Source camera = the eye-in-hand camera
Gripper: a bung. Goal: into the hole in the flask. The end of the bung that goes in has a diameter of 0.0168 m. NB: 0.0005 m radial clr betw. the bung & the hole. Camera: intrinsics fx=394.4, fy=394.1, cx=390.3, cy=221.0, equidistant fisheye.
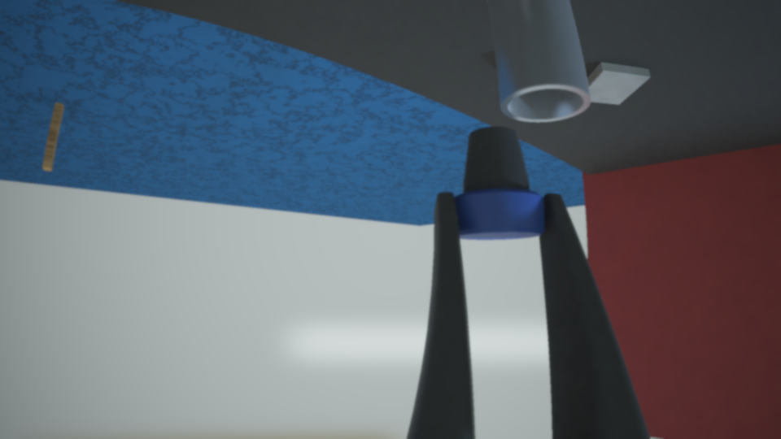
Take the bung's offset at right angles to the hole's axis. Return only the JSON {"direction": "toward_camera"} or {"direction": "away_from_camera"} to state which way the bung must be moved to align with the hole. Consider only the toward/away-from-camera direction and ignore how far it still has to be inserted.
{"direction": "toward_camera"}
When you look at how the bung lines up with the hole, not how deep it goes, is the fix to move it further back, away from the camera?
No
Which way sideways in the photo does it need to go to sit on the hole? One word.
right
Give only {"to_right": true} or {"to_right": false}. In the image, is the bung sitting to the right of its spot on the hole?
{"to_right": false}
